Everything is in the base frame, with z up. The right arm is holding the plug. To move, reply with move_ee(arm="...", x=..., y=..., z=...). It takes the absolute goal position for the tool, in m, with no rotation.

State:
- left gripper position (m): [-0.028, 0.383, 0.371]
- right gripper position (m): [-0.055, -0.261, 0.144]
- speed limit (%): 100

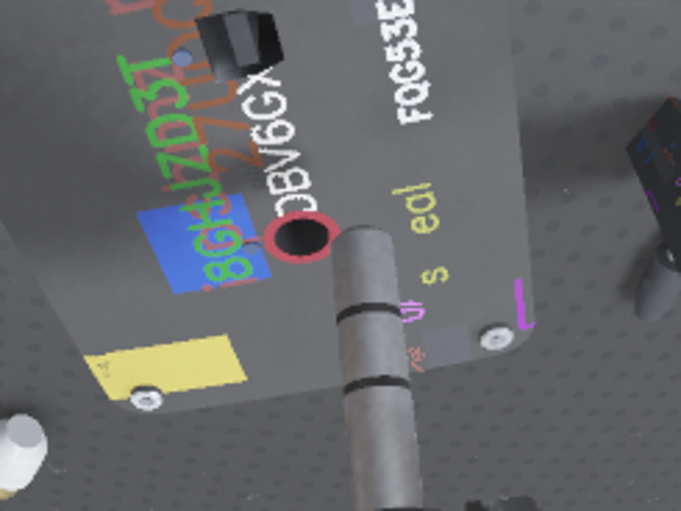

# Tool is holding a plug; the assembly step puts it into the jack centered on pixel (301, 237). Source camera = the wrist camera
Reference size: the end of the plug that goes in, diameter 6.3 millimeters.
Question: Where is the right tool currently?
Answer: [-0.055, -0.261, 0.144]

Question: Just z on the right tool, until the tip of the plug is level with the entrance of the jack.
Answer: move_ee(arm="right", x=-0.055, y=-0.261, z=0.133)

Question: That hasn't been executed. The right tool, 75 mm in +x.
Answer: move_ee(arm="right", x=0.020, y=-0.261, z=0.144)
